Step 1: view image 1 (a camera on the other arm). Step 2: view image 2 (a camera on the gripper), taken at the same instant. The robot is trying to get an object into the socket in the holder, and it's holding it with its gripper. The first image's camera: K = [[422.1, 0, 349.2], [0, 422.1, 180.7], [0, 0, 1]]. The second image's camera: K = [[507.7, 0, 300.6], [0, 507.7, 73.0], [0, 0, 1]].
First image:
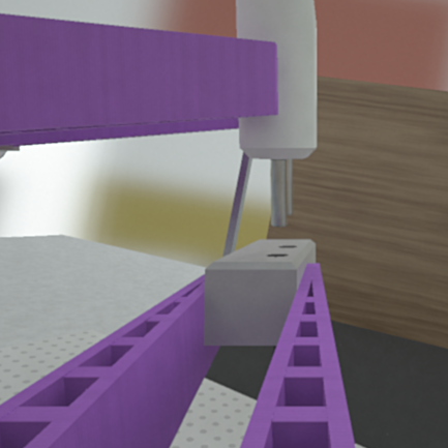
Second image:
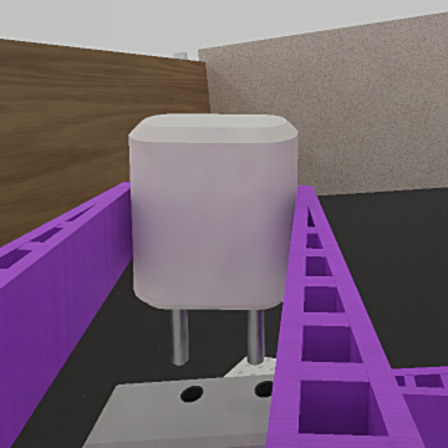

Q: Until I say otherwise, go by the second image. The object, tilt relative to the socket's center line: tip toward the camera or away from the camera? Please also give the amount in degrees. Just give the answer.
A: Away, 2°
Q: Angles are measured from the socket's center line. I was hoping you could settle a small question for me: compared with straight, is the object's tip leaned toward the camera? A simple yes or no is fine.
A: No
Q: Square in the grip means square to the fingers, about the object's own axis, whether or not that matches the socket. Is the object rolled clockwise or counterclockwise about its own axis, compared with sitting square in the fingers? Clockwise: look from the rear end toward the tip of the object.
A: Counterclockwise
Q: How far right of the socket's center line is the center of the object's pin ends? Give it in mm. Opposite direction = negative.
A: -1.6
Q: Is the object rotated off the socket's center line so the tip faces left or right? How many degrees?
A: Left, 6°
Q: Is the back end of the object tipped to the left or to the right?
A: right
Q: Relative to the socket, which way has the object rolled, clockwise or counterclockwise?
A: Counterclockwise
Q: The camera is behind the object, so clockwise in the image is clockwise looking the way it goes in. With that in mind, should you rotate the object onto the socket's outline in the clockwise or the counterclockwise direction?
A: Rotate it in the clockwise direction.
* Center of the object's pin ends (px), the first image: (283, 219)
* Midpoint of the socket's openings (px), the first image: (283, 250)
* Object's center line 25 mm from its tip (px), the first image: (281, 134)
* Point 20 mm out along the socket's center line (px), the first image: (283, 181)
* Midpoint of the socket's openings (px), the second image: (228, 391)
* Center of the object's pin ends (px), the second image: (217, 360)
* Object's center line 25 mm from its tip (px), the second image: (216, 266)
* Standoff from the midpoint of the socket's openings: 8.8 mm
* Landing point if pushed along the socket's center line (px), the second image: (222, 392)
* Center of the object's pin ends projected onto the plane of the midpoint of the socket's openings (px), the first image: (282, 250)
